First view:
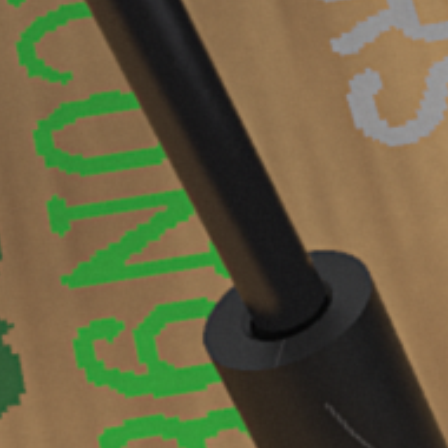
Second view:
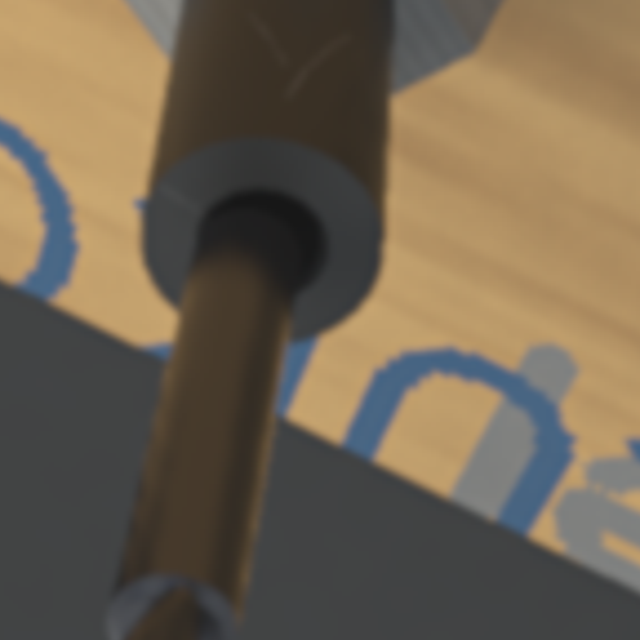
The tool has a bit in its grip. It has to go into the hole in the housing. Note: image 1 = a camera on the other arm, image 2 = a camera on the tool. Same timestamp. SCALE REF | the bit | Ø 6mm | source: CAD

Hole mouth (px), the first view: (286, 308)
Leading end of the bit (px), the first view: (291, 308)
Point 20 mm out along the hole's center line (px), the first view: (183, 94)
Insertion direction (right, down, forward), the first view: [0.36, 0.68, 0.63]
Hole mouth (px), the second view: (262, 245)
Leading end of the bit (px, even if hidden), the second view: (248, 250)
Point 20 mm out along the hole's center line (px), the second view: (237, 462)
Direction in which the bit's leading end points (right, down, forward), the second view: [0.04, -0.59, 0.80]
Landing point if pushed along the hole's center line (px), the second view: (249, 247)
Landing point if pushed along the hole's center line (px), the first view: (292, 311)

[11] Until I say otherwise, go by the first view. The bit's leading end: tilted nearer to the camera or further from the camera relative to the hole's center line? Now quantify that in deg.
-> 2 degrees further

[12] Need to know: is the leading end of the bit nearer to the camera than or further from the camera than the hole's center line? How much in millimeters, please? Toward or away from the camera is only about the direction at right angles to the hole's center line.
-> 0.7 mm nearer

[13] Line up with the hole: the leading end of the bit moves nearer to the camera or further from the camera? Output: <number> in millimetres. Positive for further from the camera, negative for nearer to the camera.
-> 0.7

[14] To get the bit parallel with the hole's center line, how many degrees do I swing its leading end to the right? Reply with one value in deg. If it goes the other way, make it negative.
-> -1
